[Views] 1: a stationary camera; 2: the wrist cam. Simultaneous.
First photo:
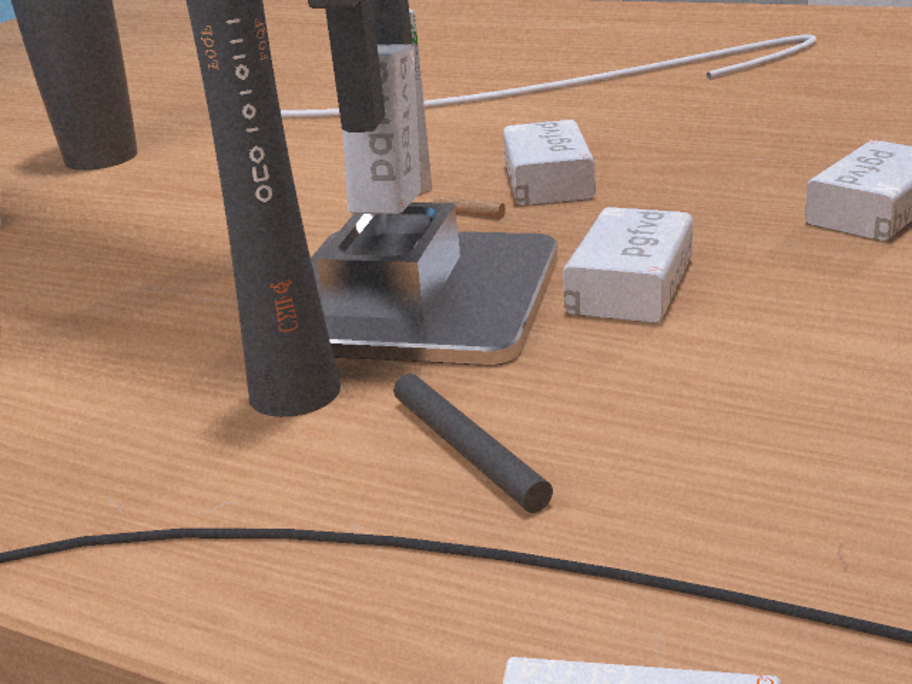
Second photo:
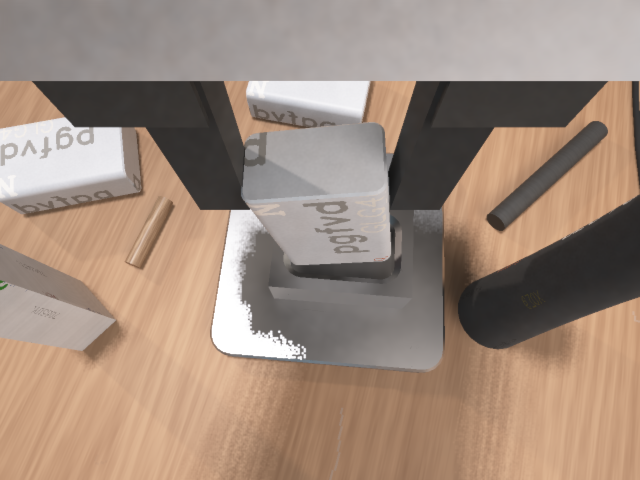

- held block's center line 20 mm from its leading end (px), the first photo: [382, 142]
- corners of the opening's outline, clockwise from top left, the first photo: [374, 208], [434, 209], [404, 253], [340, 251]

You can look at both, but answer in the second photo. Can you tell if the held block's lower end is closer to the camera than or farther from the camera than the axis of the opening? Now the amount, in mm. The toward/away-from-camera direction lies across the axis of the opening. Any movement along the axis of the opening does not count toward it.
closer, 1 mm

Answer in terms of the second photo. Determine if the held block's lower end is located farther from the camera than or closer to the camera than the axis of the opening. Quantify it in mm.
closer, 1 mm
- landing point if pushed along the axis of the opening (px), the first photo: [388, 227]
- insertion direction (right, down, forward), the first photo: [0.08, 0.87, 0.48]
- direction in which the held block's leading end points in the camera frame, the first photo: [0.03, 0.94, 0.34]

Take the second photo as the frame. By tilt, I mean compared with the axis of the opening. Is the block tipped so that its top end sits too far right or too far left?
left

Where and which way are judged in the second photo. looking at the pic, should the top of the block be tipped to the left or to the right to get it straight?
right

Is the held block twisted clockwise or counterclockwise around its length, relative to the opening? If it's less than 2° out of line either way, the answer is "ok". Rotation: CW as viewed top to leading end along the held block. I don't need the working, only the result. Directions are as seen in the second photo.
counterclockwise

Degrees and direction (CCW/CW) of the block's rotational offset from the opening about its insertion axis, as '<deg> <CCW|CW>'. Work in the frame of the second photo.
4.7 CCW
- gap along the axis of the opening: 9 mm
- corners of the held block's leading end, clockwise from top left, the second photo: [293, 215], [387, 209], [389, 259], [291, 264]
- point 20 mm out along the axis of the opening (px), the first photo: [382, 173]
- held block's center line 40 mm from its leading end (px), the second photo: [319, 181]
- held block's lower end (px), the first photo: [385, 202]
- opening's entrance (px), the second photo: [343, 244]

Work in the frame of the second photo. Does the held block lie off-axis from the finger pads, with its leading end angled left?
no
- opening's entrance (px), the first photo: [388, 229]
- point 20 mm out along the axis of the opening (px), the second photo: [346, 223]
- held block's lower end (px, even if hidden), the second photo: [339, 237]
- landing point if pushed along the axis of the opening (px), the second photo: [338, 245]
